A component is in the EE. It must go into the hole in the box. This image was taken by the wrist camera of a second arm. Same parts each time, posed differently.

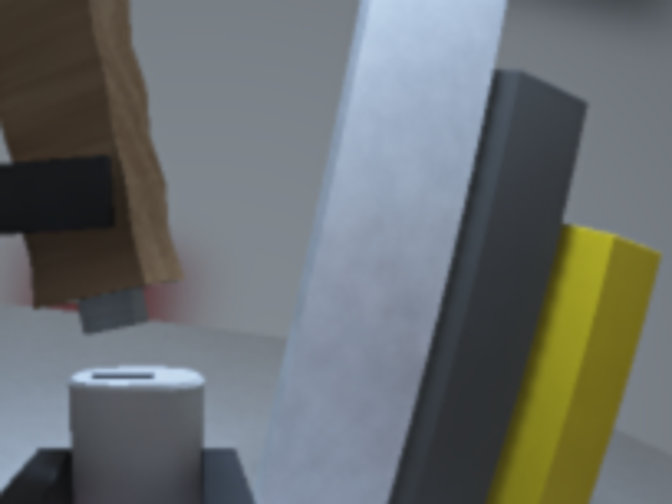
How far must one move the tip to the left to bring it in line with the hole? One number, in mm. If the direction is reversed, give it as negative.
-0.8
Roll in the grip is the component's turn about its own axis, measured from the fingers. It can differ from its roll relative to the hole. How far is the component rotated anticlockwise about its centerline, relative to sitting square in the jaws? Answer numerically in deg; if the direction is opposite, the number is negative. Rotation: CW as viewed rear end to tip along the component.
-20
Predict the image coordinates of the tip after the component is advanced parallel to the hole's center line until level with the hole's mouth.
(117, 383)

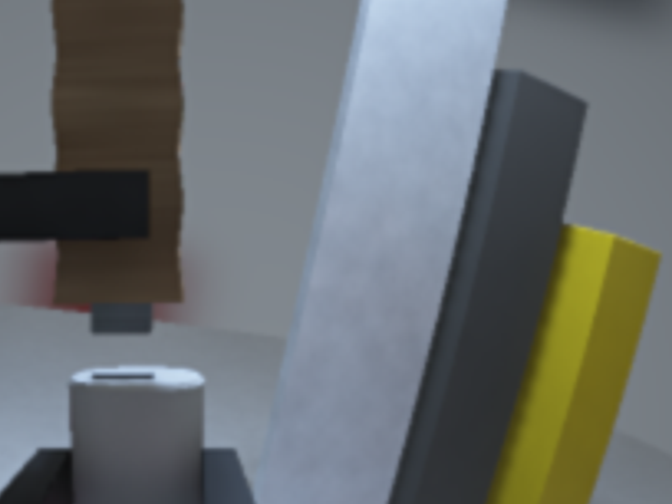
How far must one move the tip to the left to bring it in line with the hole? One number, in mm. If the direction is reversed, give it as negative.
0.0
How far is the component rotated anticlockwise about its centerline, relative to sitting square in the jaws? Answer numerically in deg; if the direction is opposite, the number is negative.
0
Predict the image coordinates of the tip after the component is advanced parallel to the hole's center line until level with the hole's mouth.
(122, 376)

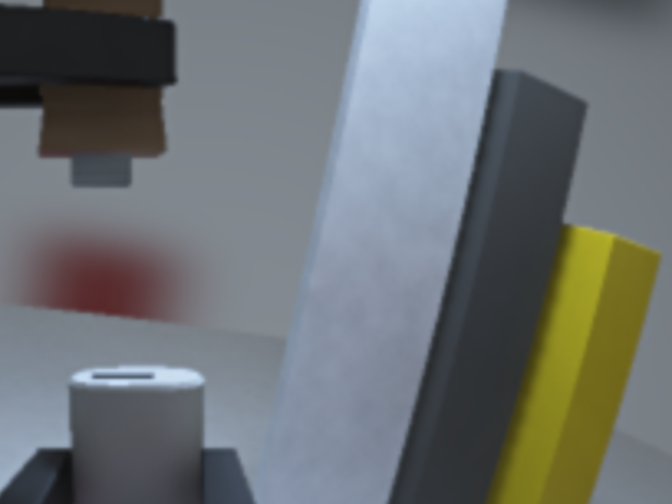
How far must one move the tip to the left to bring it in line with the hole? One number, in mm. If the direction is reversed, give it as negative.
-3.0
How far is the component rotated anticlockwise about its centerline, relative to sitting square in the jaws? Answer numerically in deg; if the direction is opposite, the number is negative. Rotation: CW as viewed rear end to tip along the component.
-24
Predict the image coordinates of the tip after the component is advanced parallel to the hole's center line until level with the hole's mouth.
(103, 372)

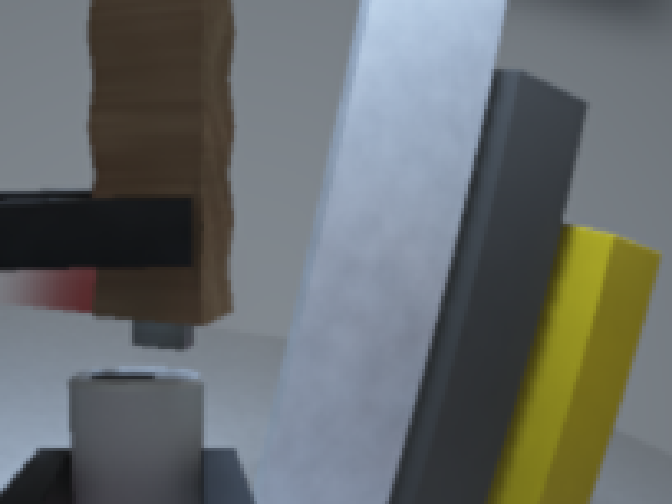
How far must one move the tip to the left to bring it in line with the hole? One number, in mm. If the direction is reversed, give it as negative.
+6.3
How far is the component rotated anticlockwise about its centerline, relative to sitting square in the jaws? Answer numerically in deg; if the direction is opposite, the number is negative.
-23
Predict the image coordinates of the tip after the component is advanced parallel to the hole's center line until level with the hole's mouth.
(163, 369)

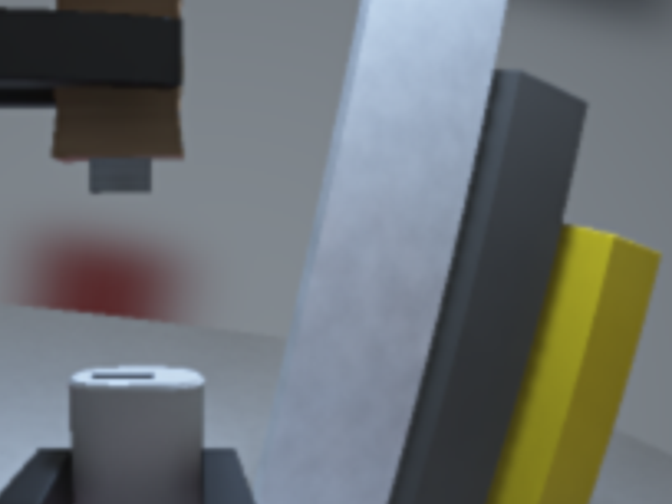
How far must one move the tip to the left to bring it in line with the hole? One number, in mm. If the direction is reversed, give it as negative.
0.0
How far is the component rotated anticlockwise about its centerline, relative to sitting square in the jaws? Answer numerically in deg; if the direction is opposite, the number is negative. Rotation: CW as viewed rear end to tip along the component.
-22
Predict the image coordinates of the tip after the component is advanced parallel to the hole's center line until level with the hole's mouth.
(123, 376)

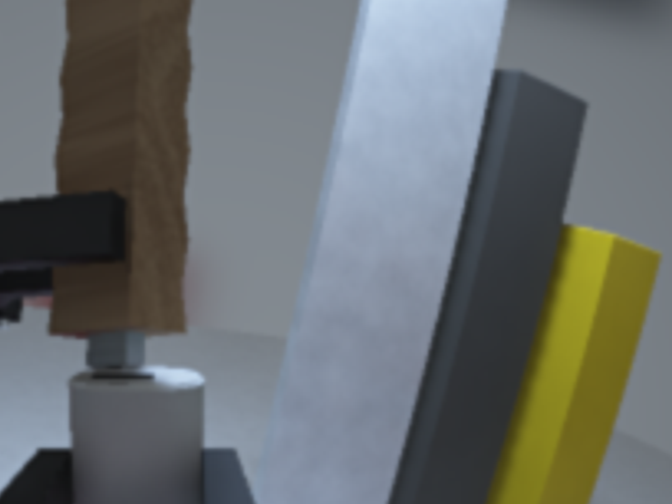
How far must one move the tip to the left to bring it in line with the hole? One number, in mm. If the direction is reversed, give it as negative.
-1.2
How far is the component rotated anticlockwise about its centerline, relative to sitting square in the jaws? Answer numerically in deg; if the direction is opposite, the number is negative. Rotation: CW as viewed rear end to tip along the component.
-23
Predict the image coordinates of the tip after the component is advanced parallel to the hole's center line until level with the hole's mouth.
(114, 374)

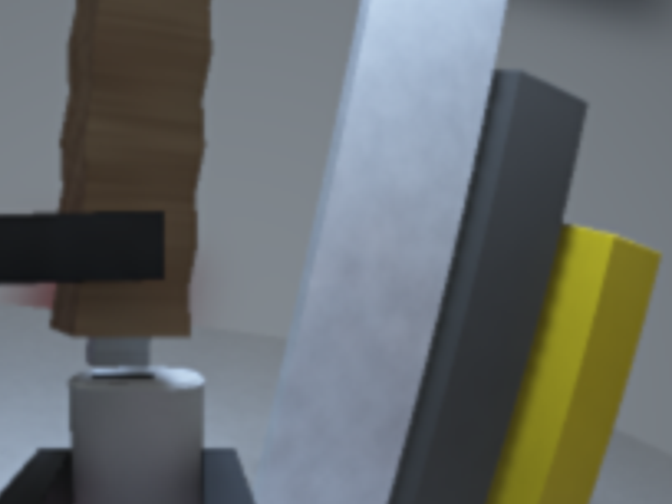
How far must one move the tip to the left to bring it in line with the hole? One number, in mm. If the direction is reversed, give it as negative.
-0.8
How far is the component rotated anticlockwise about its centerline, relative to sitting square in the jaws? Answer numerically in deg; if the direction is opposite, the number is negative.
+19
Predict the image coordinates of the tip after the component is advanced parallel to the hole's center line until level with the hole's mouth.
(117, 374)

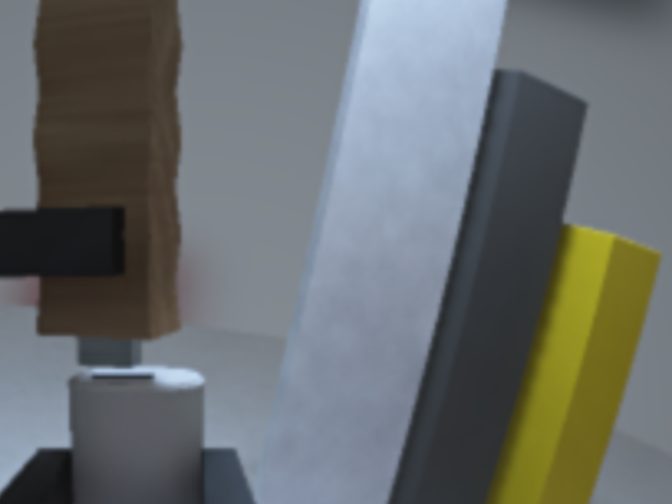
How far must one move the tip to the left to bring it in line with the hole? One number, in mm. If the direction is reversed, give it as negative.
-2.0
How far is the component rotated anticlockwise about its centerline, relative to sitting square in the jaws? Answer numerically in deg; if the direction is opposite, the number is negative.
-6
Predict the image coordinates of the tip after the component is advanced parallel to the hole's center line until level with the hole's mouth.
(109, 376)
